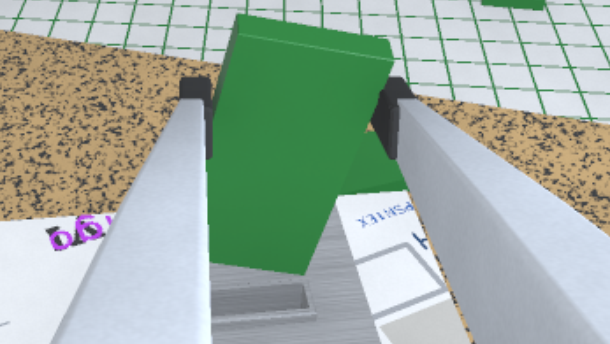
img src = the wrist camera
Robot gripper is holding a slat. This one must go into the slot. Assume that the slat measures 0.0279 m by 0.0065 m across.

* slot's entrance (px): [239, 301]
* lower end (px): [238, 255]
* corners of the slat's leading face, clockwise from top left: [173, 234], [301, 252], [304, 276], [173, 258]
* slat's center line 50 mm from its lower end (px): [303, 72]
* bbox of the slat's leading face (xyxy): [173, 234, 304, 276]
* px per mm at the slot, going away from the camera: 3.7
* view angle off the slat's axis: 43°
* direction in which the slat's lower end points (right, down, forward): [-0.20, 0.77, 0.60]
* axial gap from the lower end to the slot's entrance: 0.008 m
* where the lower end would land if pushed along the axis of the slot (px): [237, 280]
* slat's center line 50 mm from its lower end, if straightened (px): [246, 61]
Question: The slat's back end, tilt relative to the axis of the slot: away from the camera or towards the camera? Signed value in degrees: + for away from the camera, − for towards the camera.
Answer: -1
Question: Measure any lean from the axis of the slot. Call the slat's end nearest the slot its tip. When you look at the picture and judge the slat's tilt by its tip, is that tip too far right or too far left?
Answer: The tip is too far left.
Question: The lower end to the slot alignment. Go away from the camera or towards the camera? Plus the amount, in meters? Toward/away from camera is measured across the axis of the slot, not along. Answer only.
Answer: towards, 0.006 m
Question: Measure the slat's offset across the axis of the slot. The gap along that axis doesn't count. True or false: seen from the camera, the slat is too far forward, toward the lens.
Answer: False
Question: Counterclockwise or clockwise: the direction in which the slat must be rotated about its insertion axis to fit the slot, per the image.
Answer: counterclockwise
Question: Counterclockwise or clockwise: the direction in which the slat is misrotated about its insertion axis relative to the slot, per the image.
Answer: clockwise
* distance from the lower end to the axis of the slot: 0.006 m
